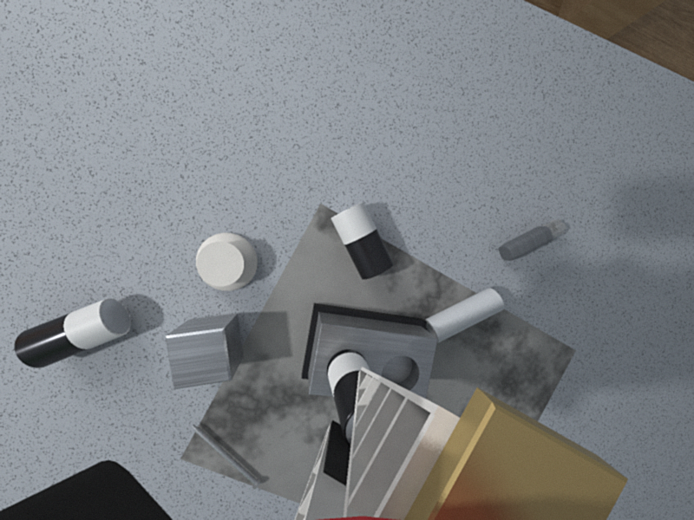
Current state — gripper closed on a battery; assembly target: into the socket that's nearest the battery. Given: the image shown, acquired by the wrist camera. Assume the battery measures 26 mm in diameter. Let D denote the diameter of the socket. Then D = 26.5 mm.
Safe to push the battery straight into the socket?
No. Tilt the battery's tail end 6° nearer to the camera, pivoting on its leading end. Then slide it straight in.

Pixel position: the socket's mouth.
(347, 369)

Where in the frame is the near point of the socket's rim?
(341, 350)

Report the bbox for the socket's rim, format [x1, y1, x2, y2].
[326, 349, 366, 388]

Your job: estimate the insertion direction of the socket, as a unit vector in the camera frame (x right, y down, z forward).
[-0.15, -0.07, 0.99]

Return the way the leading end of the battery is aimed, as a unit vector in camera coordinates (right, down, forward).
[-0.21, -0.16, 0.97]

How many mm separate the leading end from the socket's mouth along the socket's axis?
3.3 mm

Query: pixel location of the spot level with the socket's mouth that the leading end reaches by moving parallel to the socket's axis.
(347, 369)

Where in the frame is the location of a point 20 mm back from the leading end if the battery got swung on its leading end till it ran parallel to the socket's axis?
(353, 387)
